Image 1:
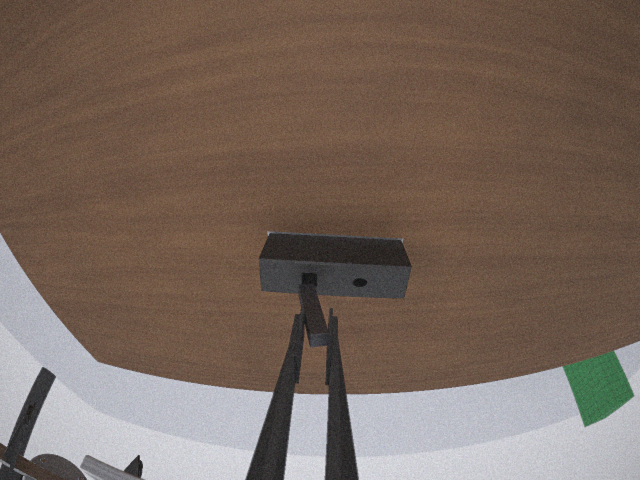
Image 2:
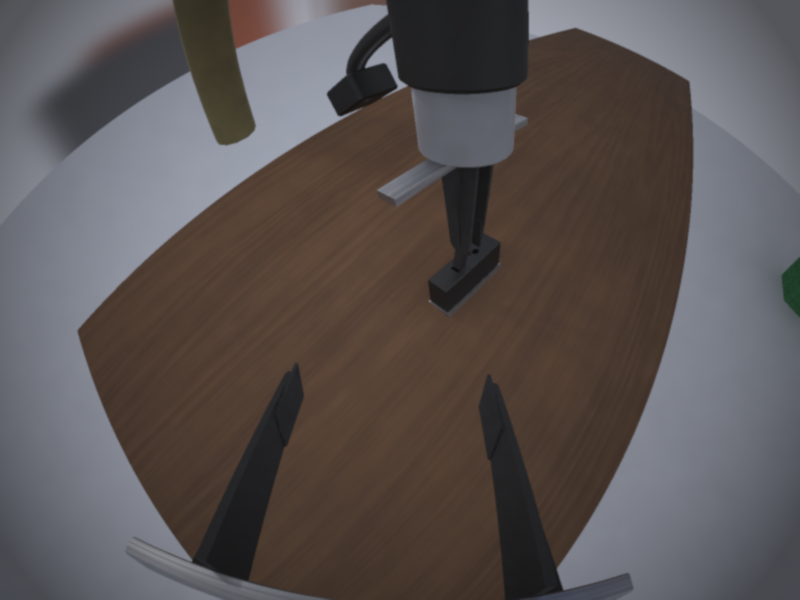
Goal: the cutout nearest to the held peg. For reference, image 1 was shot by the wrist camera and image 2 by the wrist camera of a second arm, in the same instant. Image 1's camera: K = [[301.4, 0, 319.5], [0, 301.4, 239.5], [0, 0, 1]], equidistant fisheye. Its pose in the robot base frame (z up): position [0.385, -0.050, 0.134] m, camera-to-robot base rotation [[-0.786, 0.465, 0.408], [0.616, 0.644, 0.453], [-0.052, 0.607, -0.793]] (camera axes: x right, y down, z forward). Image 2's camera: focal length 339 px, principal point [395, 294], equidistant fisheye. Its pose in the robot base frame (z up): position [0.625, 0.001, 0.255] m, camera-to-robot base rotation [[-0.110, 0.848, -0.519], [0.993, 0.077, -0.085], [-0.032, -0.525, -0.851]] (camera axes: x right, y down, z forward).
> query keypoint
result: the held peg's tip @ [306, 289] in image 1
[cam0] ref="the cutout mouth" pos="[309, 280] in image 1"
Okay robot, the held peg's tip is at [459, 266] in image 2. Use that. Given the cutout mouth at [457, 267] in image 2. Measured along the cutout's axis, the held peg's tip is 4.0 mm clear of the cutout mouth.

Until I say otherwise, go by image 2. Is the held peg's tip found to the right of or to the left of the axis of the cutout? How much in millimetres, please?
1.6 mm right
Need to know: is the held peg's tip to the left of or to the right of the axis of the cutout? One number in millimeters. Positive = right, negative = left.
1.6
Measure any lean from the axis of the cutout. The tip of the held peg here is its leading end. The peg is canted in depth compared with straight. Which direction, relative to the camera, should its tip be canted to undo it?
Away from the camera
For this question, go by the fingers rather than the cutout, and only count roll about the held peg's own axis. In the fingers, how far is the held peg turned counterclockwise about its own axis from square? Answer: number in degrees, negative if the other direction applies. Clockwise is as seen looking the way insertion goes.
0
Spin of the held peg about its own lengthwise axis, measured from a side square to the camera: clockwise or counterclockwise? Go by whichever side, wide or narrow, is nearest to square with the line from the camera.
clockwise
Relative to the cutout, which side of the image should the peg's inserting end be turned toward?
Right
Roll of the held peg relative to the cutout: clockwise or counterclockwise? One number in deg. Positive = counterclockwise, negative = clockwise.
0
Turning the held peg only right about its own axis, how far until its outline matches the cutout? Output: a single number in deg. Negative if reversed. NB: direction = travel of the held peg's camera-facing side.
0
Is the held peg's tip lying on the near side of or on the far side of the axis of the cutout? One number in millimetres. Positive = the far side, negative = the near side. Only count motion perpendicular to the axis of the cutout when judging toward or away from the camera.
-2.9
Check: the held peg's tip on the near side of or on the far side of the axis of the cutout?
near side
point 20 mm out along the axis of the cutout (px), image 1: [305, 306]
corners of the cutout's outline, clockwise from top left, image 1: [301, 273], [317, 274], [316, 286], [301, 285]
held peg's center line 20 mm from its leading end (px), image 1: [313, 316]
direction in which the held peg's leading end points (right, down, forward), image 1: [-0.19, -0.45, 0.87]
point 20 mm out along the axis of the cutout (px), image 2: [456, 250]
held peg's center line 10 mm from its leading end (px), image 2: [460, 256]
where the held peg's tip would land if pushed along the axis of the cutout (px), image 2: [459, 270]
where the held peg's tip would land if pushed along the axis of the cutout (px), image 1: [306, 285]
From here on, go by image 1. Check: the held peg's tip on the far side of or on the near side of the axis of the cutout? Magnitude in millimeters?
3.2 mm to the far side
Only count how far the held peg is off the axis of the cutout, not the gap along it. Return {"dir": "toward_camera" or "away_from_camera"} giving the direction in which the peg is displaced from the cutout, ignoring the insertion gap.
{"dir": "away_from_camera"}
